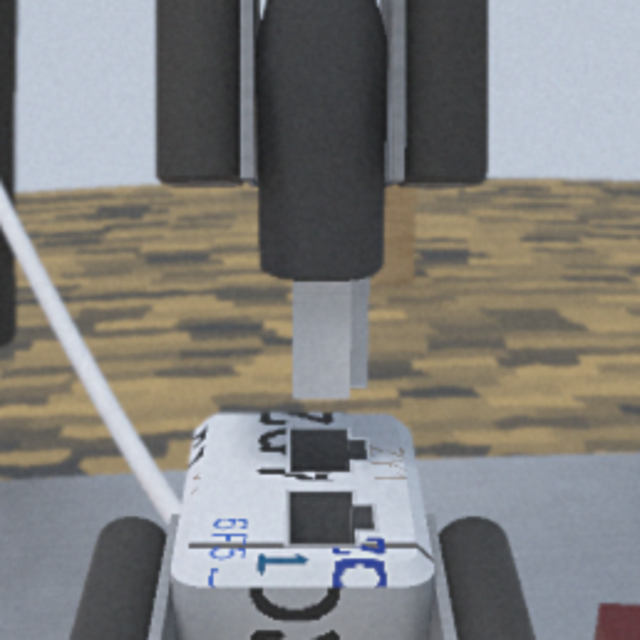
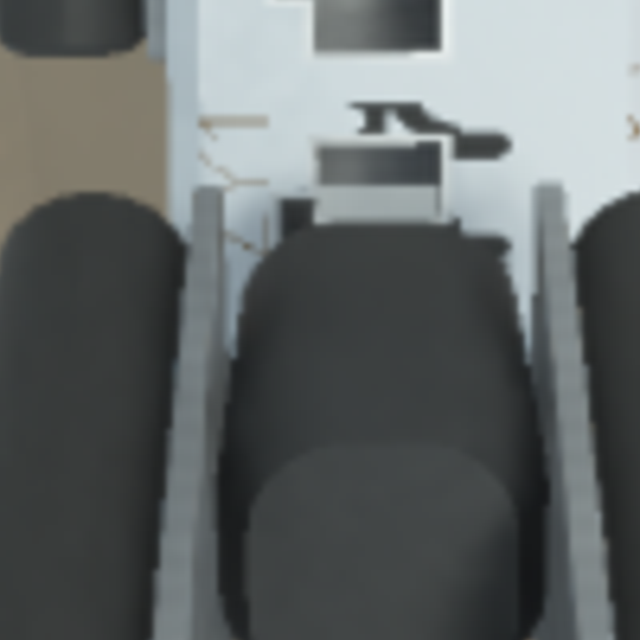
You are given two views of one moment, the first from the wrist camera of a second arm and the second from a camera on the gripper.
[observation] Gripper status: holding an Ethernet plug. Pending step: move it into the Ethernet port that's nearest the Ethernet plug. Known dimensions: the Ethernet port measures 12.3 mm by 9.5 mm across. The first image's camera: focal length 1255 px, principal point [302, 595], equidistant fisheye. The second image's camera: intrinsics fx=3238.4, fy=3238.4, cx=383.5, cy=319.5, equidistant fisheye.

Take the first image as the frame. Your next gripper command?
It's lined up and straight, so guide it straight in.
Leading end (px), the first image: [320, 380]
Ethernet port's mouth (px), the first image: [319, 449]
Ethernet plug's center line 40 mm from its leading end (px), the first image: [321, 52]
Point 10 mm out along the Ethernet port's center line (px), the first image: [320, 375]
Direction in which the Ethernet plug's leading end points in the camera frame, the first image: [0.00, 0.84, 0.54]
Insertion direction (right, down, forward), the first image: [0.00, 0.84, 0.54]
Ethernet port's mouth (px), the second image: [379, 245]
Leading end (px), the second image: [377, 286]
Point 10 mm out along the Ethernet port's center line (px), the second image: [379, 289]
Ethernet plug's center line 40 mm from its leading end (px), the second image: [382, 520]
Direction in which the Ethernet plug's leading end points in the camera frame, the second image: [-0.01, -0.26, 0.96]
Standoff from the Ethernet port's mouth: 9.4 mm
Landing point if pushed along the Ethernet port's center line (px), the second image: [377, 245]
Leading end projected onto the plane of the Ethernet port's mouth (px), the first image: [320, 449]
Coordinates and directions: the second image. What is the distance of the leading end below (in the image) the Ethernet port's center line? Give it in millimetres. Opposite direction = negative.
0.0
